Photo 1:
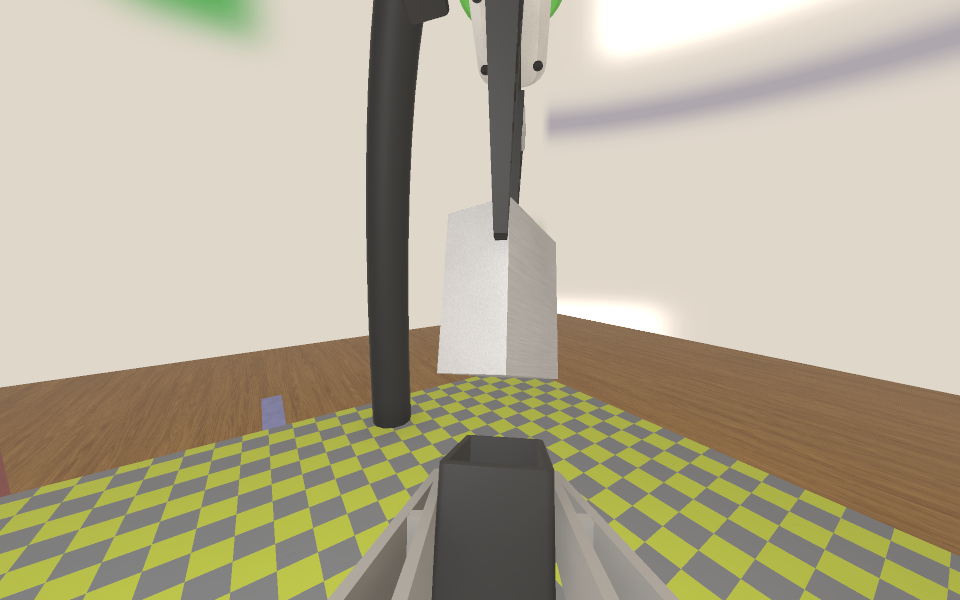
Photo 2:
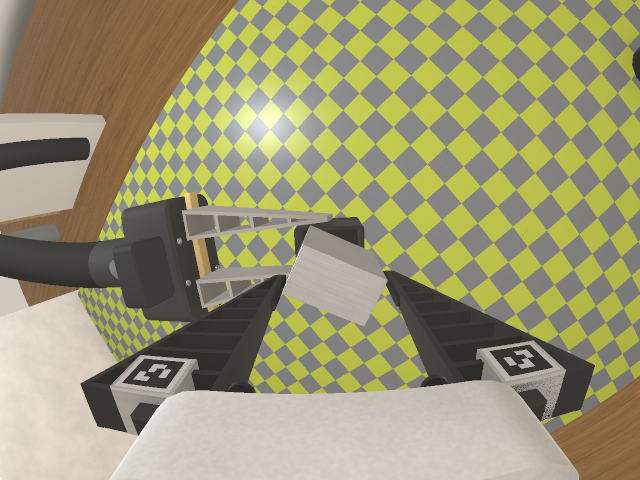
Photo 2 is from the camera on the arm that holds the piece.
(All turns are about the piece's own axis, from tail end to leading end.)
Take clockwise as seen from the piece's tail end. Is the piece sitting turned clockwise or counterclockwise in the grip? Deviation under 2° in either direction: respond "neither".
clockwise

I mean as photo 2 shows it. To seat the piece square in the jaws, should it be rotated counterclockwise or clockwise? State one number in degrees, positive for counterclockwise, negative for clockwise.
+26

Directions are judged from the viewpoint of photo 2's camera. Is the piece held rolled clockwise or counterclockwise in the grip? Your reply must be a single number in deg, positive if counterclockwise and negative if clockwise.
-26
